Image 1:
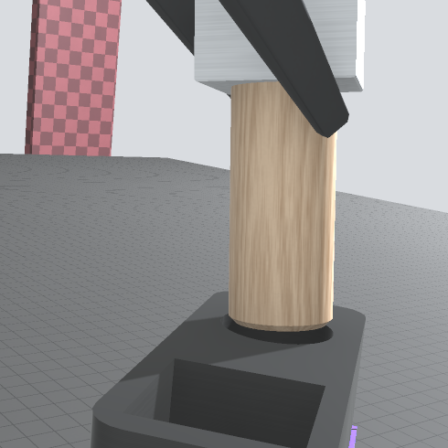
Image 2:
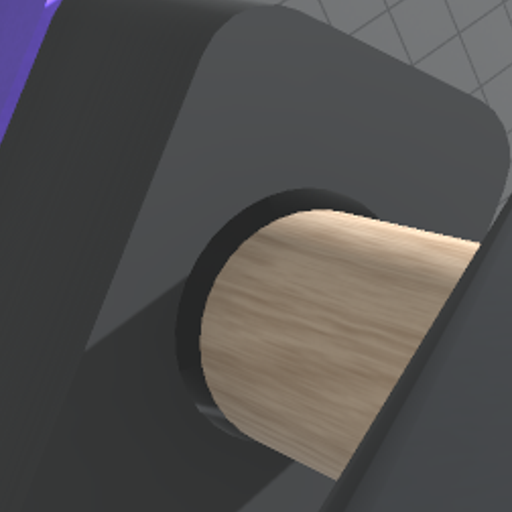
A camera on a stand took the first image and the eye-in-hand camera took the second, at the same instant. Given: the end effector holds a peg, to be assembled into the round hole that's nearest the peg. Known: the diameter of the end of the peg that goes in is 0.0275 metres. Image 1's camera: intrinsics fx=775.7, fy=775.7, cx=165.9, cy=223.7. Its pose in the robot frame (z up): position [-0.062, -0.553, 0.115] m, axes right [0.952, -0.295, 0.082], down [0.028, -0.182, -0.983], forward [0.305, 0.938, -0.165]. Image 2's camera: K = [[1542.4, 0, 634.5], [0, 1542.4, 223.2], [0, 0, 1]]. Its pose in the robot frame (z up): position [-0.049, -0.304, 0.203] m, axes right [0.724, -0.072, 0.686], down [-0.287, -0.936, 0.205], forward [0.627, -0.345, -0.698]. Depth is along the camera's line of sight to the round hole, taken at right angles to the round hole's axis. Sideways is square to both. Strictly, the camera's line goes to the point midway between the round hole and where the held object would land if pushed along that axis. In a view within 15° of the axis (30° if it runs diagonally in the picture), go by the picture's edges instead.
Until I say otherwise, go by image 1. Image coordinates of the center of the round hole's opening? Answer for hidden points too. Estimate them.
(276, 326)
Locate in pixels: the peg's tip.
(279, 321)
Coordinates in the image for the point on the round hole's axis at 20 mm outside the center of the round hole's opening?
(284, 253)
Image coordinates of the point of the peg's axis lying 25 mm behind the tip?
(281, 228)
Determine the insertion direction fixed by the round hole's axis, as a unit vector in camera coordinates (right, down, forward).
[-0.08, 0.98, 0.16]
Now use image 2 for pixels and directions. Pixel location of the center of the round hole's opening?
(296, 317)
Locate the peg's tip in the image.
(307, 328)
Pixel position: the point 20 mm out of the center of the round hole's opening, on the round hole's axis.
(398, 363)
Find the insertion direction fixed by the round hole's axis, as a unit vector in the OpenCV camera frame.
[-0.69, -0.20, 0.70]
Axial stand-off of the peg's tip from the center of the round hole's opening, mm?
2 mm
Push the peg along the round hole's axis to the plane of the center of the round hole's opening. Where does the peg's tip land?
(300, 324)
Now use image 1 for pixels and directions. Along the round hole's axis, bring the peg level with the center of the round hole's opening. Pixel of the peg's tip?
(279, 327)
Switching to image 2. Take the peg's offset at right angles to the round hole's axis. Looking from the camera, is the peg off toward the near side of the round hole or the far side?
Far side
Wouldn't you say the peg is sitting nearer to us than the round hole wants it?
No
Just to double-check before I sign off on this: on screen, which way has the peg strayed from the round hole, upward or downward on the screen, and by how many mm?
Downward, 1 mm
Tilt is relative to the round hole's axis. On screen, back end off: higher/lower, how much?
Higher, 3°
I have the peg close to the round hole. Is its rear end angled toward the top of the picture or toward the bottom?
Top
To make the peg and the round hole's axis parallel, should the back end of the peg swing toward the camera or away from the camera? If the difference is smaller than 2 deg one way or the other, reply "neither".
Away
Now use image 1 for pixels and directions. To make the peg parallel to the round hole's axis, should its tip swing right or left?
Left
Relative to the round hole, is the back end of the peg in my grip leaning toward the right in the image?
No
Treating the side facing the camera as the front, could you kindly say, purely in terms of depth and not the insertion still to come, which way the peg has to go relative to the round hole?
Toward the back
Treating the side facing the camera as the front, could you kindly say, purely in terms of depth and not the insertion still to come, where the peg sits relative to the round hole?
In front of it
